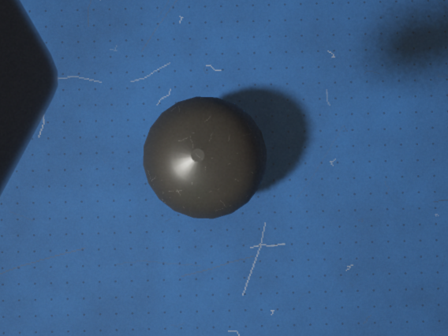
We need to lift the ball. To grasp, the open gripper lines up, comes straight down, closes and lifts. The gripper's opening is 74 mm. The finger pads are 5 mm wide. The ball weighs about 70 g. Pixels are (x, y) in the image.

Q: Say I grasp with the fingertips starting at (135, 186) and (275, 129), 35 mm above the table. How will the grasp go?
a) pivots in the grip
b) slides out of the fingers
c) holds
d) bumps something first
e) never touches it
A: c
